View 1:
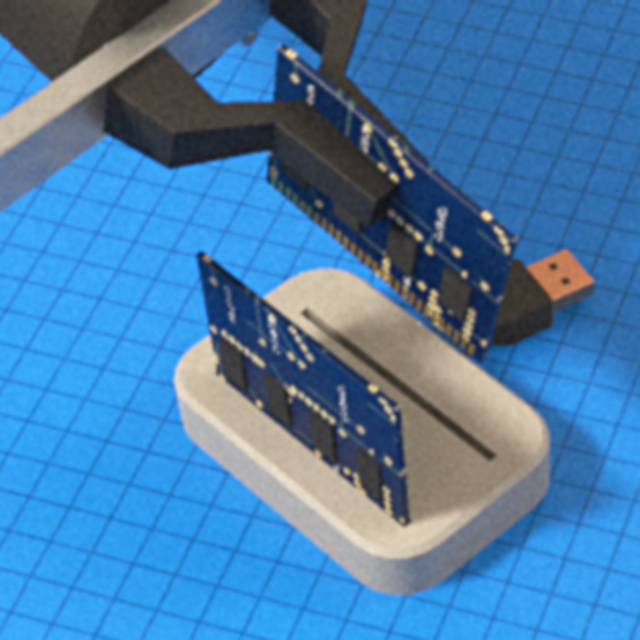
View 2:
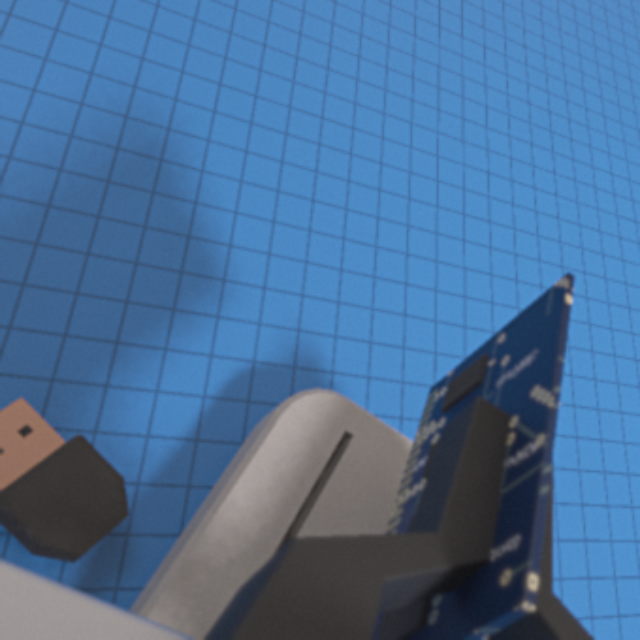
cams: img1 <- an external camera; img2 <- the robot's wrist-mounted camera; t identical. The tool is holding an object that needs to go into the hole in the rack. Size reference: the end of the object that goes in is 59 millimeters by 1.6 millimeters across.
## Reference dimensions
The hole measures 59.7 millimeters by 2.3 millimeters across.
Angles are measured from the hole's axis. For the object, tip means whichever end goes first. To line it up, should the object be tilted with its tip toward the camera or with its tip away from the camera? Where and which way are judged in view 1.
Tilt it 11° with its tip toward the camera.
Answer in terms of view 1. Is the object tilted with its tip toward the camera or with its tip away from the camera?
It's tilted 11° with its tip away from the camera.
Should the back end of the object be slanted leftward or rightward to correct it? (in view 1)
It should be slanted leftward.
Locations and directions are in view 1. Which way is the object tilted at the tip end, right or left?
Left
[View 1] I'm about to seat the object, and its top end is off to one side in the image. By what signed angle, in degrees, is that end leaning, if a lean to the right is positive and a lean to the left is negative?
8°
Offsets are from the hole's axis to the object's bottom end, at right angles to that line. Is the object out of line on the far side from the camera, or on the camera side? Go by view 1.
On the camera side, 4.5 mm.
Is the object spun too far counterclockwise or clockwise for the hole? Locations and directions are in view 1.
Counterclockwise
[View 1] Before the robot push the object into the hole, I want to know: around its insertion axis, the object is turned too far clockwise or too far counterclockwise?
Too far counterclockwise
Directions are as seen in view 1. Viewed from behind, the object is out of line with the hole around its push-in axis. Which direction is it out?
Counterclockwise
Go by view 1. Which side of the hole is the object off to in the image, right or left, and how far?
Left, 2.3 mm
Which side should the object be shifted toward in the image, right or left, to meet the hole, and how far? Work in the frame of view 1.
Right, 2.3 mm
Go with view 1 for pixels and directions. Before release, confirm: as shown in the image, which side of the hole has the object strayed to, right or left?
Left
